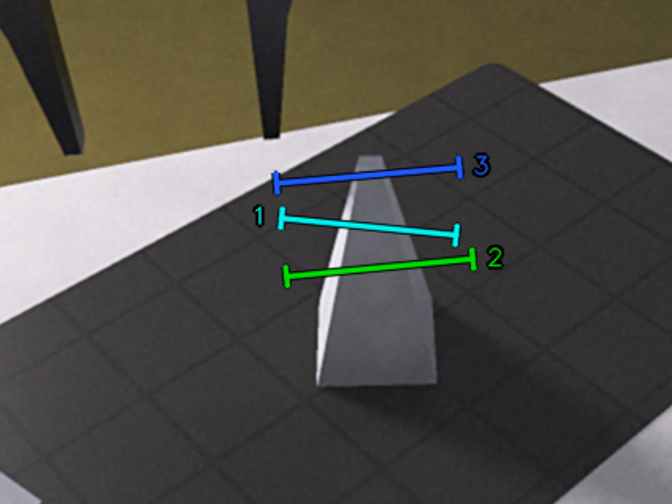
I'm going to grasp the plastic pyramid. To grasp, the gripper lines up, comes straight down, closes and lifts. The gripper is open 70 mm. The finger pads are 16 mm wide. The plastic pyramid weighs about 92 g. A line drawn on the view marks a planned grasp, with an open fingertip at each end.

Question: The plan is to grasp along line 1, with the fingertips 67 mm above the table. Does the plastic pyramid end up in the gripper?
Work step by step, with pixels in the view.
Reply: Open fingertips: (281, 218) and (456, 235)
Way in: clear.
The fingers overlap it by 31 mm from their tips.
Width at the pads: 23 mm
Once gripped, the pads press on it about 15° from head-on.
Weight: about 92 g
Center of mass: (374, 294), 1 mm horizontally from the middle of where it's gripped
The pads can hold that.
Answer: Yes
